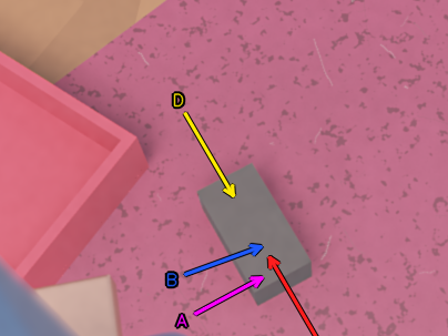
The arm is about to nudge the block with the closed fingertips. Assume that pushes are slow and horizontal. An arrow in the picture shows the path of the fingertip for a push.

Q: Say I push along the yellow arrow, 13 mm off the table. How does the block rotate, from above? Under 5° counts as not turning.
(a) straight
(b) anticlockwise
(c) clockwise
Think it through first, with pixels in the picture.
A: The push goes from (185, 113) to (233, 195).
In the picture, it goes mostly down.
The center of mass is at (254, 234). Projected to the push's height, it's at (253, 230).
The push's line passes through the center of mass.
Pushing down, through the center of mass, slides it with almost no turn.
Answer: a
